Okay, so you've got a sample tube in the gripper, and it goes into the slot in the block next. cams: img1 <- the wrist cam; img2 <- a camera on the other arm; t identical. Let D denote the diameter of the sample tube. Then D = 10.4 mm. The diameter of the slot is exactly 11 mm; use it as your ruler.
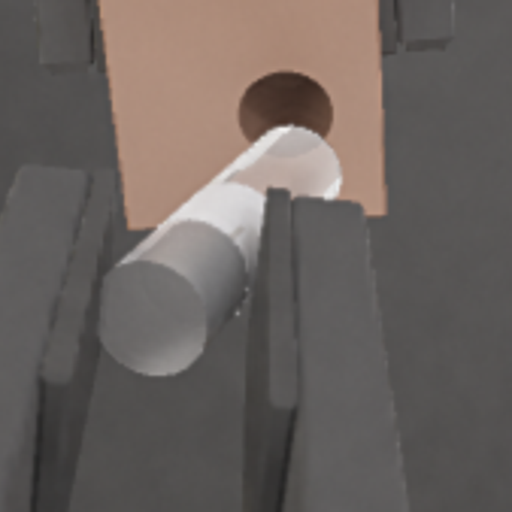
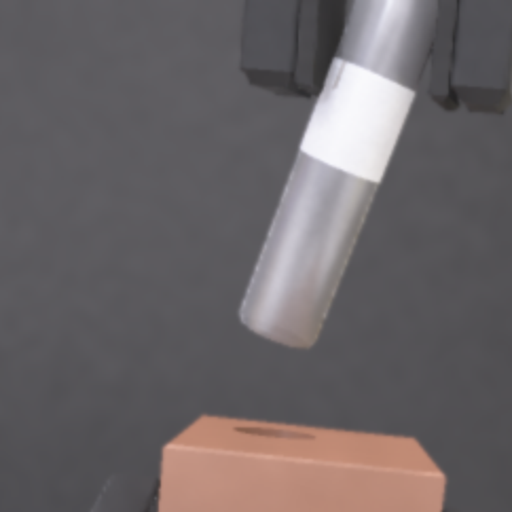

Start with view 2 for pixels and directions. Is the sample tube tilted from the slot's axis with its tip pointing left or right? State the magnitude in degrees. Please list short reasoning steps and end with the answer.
Tip at (275, 332)
30 mm back along its center line: (363, 103)
If it were straight, that would be at (298, 90)
The difference has a component of 64.7 px right
At about 8.16 px/mm, that's 64.7 / 8.16 = 7.9 mm
Its back end leans asin(7.9 / 30) = 15° that way, so its tip points left
So: Left, 15°
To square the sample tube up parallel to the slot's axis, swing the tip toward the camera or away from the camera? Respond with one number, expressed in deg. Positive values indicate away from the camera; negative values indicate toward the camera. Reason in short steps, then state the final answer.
If it were straight, the sample tube would be seen about 89° from end-on
It's seen about 78° from end-on
Its back end leans 89 - 78 = 11° toward the camera, so its tip points away from the camera
So: -11
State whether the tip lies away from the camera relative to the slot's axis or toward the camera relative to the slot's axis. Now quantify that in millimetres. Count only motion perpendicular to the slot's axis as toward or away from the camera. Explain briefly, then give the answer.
View 2: tip at (275, 332), slot at (274, 433)
View 1: tip at (296, 170), slot at (285, 115)
Let g be the gap along the axis, d the offset away from view 2's camera, and s the offset to the right in view 2
s ≈ -1.2 mm
In view 2 it looks 12.9 mm out along the axis: 1.0 g + 0.1 d = 12.9
In view 1 it looks 6.0 mm out along the axis: 0.42 g + 0.9 d + 0.09 s = 6.0
Solving: g = 12.8 mm, d = 0.8 mm
So: Away, 0.8 mm
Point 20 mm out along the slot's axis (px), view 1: (285, 196)
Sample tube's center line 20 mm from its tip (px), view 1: (239, 227)
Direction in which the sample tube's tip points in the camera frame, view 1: [0.31, -0.32, 0.89]
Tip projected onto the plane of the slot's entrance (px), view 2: (265, 431)
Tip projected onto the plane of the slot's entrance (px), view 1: (296, 119)
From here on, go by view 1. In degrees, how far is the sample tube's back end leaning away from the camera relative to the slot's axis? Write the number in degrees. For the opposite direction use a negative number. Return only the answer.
-10
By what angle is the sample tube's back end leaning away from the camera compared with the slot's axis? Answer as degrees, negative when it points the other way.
-10
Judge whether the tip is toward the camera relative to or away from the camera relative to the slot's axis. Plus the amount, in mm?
Away, 0.6 mm
